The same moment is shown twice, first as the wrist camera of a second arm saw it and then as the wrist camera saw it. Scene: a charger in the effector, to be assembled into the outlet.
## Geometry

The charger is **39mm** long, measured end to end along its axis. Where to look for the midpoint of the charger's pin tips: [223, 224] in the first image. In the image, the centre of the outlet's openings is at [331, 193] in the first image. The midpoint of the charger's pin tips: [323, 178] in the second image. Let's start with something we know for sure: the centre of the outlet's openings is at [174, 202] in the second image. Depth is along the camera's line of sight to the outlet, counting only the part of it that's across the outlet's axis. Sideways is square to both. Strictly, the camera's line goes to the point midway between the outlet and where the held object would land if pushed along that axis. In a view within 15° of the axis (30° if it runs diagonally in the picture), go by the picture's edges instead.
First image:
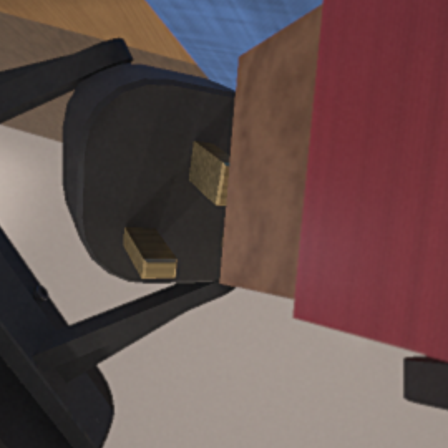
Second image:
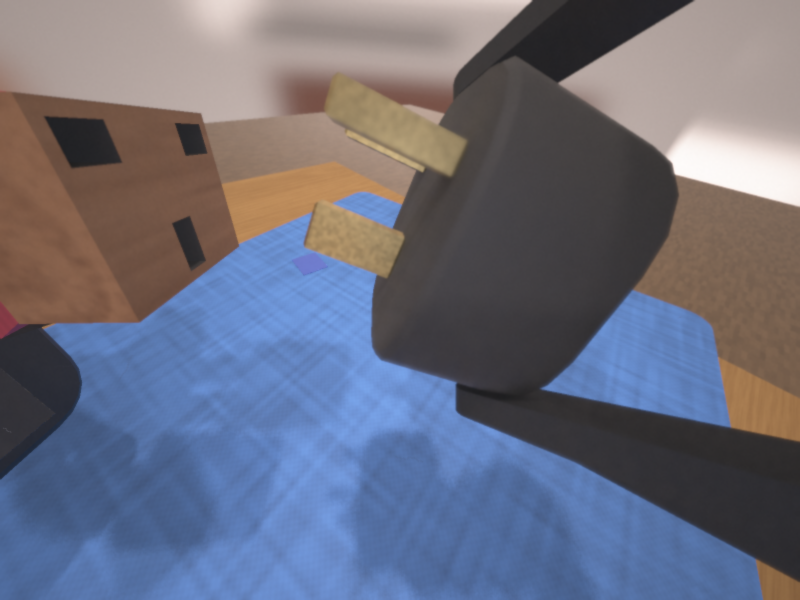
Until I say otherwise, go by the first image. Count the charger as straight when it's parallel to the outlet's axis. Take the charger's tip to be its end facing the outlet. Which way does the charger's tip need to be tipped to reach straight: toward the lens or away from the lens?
Away from the lens, by 4°.
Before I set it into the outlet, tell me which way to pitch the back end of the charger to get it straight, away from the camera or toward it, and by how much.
Toward the camera by 4°
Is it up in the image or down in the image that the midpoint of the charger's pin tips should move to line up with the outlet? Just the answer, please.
up
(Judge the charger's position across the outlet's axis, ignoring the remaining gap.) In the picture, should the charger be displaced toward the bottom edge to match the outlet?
No
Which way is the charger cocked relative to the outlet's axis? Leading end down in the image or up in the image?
down
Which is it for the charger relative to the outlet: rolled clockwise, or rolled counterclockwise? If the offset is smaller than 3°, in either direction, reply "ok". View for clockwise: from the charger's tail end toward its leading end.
clockwise
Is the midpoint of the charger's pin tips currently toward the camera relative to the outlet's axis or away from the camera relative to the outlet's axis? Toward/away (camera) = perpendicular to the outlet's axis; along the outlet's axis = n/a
toward
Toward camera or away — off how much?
4.5 mm toward the camera.
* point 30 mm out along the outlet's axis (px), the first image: [235, 202]
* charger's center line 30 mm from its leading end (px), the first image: [175, 175]
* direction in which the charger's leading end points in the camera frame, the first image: [0.50, 0.50, -0.71]
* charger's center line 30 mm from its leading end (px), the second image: [481, 247]
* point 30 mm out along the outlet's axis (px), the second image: [346, 204]
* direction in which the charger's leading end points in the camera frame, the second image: [-0.92, -0.32, -0.24]
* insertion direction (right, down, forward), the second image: [-1.00, 0.01, -0.05]
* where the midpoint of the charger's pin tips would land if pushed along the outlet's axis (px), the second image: [147, 176]
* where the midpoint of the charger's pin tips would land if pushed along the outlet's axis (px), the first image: [308, 223]
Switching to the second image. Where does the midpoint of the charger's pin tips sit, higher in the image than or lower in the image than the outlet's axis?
higher
